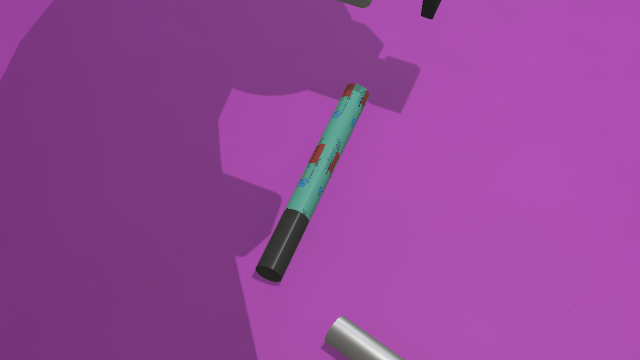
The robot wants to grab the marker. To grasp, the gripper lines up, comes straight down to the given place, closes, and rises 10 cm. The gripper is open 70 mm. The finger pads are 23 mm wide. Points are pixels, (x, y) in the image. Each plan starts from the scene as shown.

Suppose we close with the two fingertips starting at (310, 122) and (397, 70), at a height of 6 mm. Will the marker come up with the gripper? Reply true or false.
false

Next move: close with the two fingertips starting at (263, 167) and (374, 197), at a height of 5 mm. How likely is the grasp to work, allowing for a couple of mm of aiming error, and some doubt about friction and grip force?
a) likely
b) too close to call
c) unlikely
a

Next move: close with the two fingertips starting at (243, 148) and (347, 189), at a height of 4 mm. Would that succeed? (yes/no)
yes

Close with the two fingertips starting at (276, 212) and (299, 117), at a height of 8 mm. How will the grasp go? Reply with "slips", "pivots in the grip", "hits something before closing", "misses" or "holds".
hits something before closing

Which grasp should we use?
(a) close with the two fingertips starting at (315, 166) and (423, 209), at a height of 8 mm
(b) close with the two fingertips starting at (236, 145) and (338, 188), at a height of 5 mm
(b)

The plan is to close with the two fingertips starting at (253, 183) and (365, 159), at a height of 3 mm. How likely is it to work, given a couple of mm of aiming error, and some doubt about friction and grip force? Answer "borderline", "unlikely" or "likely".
likely

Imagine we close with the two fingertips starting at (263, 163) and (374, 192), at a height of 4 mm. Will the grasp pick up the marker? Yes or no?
Yes

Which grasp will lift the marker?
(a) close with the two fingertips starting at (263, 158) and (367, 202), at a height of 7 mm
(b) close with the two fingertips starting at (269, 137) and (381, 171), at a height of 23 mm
(a)
